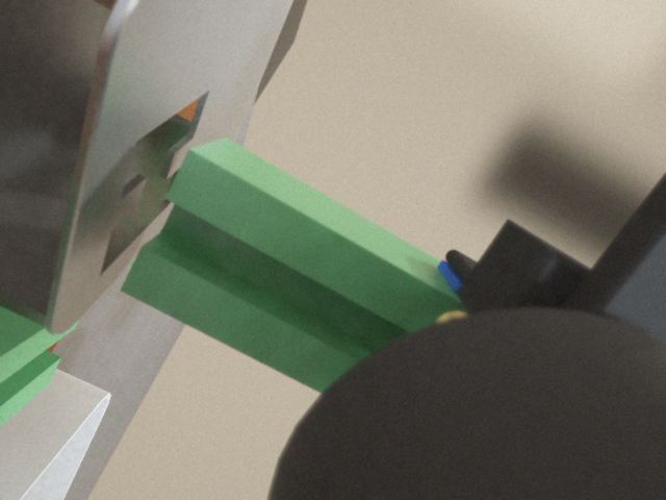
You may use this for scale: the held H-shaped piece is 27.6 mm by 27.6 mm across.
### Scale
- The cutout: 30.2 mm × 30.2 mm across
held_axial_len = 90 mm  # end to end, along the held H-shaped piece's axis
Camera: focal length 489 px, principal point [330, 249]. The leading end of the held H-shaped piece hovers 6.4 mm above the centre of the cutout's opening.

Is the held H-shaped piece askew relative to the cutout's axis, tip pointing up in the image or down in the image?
up

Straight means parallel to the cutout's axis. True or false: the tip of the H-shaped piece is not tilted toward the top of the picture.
False

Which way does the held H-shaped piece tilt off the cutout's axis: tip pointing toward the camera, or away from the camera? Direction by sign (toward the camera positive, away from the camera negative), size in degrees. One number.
1

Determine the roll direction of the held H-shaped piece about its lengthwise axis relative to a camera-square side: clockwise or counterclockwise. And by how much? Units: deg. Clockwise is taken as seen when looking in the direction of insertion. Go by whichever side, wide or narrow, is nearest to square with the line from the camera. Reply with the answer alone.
19° counterclockwise

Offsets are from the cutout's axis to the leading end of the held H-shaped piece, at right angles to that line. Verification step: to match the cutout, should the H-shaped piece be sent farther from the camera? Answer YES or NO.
YES

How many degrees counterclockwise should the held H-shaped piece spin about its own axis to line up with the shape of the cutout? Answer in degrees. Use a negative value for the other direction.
19
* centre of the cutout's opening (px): [157, 178]
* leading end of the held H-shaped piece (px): [178, 206]
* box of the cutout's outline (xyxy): [102, 94, 205, 266]
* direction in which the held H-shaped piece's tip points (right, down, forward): [-0.86, -0.48, -0.14]
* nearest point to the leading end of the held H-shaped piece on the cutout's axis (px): [187, 194]
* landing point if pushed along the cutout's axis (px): [147, 190]
